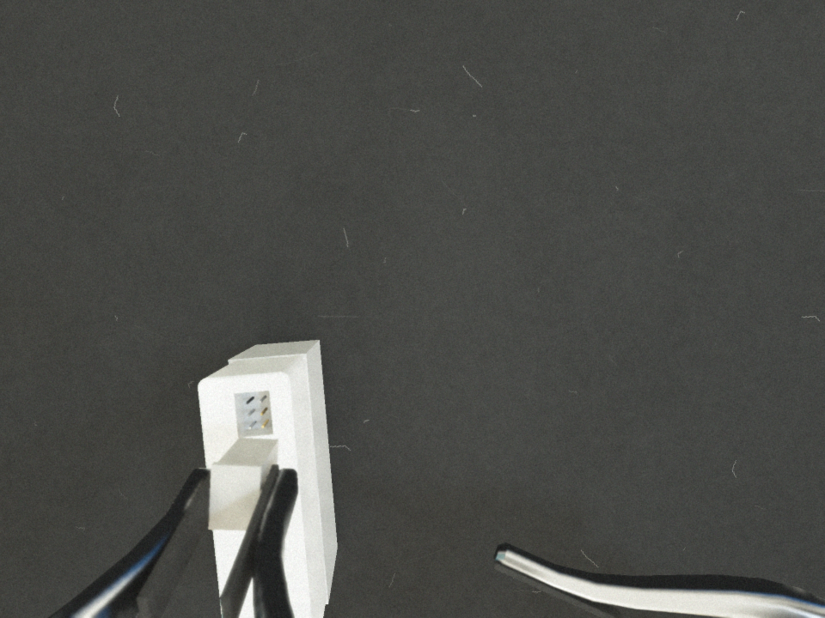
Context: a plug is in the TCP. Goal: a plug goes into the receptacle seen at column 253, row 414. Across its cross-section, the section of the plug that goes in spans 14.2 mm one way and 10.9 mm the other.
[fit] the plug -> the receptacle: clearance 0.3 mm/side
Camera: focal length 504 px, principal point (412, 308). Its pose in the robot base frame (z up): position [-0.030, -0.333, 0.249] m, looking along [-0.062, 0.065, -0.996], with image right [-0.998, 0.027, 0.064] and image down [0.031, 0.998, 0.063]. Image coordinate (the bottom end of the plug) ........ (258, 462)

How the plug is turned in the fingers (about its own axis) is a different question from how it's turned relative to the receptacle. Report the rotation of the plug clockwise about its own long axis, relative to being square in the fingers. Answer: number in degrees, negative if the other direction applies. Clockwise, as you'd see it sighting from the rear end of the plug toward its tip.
3
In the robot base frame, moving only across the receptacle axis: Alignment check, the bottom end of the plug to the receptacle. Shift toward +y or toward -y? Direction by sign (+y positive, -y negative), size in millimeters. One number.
-7.7
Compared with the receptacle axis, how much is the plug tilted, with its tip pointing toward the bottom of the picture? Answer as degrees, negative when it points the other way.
0
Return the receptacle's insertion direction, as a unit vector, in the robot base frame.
[0.00, 0.00, -1.00]
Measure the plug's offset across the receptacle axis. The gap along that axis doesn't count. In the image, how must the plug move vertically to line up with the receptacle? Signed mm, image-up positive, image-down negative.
+7.5 mm
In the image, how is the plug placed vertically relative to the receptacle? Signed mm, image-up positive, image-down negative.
-7.5 mm
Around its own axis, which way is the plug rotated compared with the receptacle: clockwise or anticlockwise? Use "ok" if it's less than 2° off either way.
Clockwise
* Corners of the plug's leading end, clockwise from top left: (239, 437), (279, 438), (276, 487), (237, 486)
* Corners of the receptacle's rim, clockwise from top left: (233, 393), (269, 390), (273, 434), (237, 437)
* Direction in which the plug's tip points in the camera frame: [-0.06, -0.06, 1.00]
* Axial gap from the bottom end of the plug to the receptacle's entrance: 23.6 mm
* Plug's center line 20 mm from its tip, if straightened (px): (238, 492)
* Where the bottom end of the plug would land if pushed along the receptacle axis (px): (275, 436)
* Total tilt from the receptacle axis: 0°
